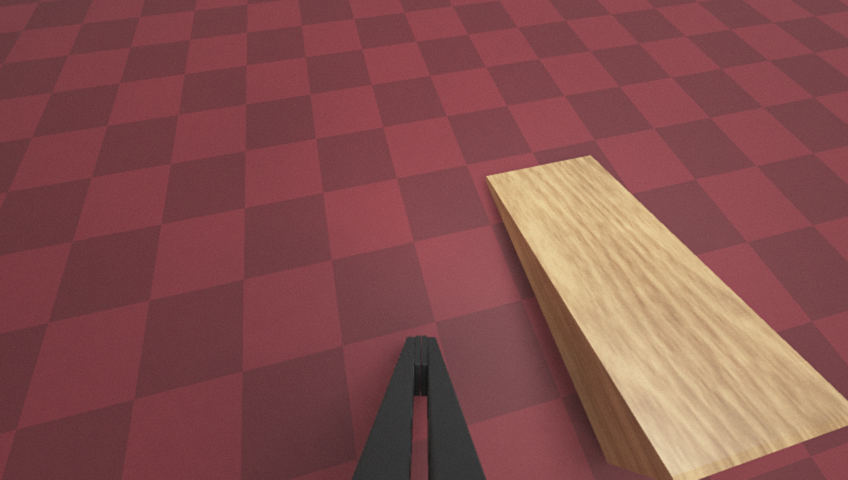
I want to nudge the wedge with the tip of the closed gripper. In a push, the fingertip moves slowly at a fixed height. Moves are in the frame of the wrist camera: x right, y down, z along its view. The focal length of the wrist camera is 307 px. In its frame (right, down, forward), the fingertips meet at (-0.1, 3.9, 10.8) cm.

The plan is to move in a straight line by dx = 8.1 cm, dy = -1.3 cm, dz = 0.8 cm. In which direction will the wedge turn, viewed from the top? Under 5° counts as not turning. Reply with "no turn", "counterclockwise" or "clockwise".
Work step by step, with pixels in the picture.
The push goes from (421, 349) to (636, 308).
In the picture, it goes mostly right.
The center of mass is at (631, 306). Projected to the push's height, it's at (623, 310).
The push's line passes through the center of mass.
Pushing right, through the center of mass, slides it with almost no turn.
Answer: no turn
